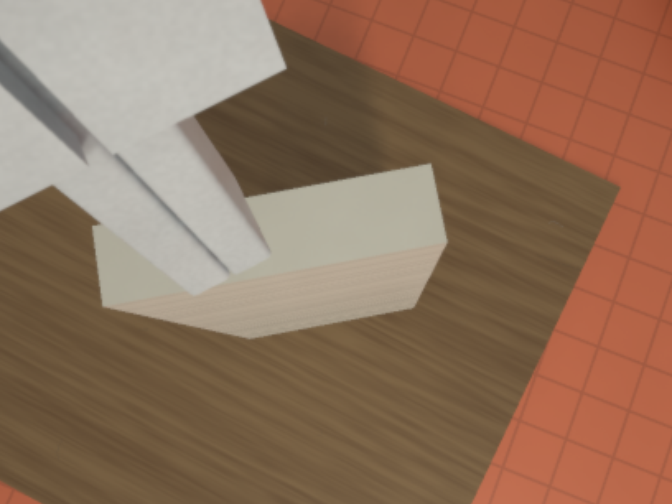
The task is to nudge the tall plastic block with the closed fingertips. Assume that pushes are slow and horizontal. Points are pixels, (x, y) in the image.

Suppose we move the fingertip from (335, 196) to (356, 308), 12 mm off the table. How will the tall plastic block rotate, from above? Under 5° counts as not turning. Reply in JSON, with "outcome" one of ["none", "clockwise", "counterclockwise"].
{"outcome": "clockwise"}
